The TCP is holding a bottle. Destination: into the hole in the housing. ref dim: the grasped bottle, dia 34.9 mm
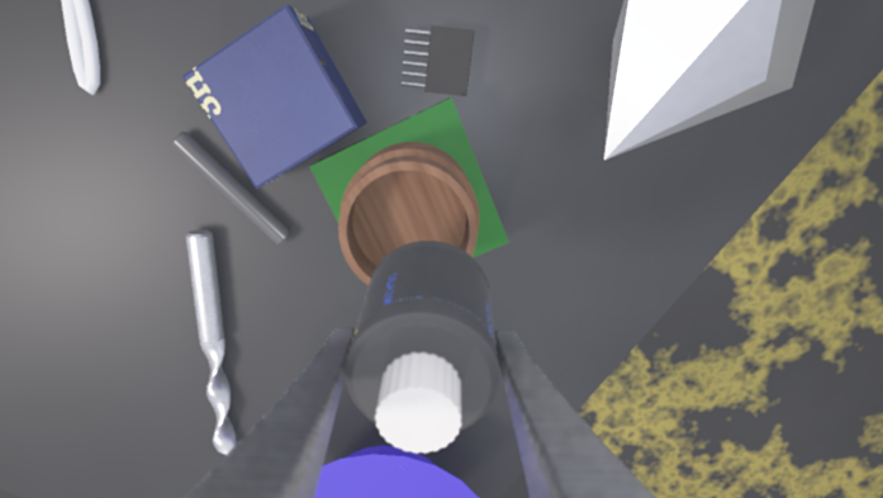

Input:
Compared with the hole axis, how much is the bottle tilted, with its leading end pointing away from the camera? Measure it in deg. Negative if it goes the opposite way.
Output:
-8
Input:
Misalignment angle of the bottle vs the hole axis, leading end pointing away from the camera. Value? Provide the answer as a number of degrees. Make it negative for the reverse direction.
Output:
-8
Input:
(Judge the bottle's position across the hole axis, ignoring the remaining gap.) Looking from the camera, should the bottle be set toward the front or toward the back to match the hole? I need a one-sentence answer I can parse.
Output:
It should be set toward the front.
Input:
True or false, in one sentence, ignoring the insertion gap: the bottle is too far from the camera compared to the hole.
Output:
True, it is too far from the camera.
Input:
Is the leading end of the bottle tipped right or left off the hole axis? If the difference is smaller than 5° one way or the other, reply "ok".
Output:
ok
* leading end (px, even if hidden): [429, 293]
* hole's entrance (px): [407, 233]
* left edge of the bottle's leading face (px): [376, 290]
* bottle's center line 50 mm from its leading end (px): [419, 403]
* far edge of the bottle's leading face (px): [426, 338]
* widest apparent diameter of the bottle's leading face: 106 px
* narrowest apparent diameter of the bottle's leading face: 93 px
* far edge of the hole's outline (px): [405, 291]
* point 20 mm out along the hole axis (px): [405, 251]
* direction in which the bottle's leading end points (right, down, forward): [0.06, -0.50, 0.86]
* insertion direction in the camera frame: [0.02, -0.38, 0.92]
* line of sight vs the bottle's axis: 28°
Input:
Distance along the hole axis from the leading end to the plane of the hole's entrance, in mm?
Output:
Unclear when looking along the axis: roughly 0 to 14 mm. A side view would help.
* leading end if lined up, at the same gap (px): [406, 242]
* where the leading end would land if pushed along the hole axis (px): [428, 281]
